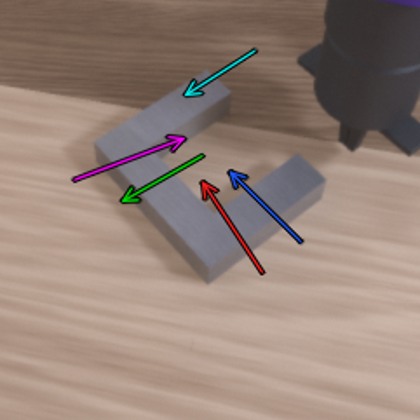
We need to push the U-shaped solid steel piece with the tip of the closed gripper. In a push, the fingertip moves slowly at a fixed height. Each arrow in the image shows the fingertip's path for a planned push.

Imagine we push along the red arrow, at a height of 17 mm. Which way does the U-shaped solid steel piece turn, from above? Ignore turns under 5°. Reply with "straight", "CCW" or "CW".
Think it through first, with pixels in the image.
The push goes from [262, 272] to [203, 183].
In the image, it goes mostly up.
The center of mass is at [196, 177]. Projected to the push's height, it's at [197, 172].
The push's line passes through the center of mass.
Pushing up, through the center of mass, slides it with almost no turn.
Answer: straight
